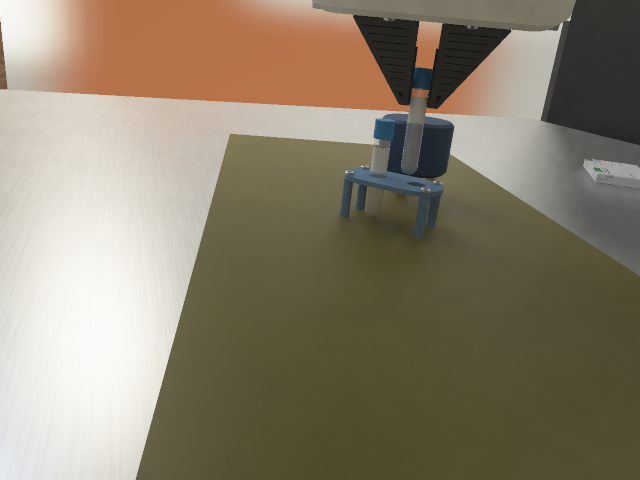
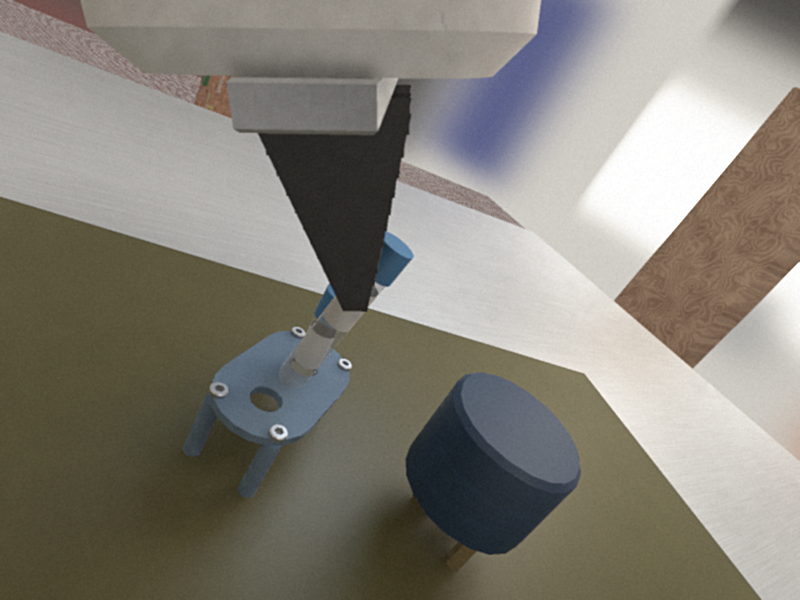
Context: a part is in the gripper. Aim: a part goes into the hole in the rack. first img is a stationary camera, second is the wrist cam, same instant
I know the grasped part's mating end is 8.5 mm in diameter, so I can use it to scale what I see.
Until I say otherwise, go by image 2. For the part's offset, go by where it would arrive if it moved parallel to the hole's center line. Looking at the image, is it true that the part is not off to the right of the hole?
No
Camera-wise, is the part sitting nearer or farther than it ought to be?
farther
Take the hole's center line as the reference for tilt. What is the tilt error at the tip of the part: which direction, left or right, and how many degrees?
Left, 9°
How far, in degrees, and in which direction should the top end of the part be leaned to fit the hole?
9° to the left
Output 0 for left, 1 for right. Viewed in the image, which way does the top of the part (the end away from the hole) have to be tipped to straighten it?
0
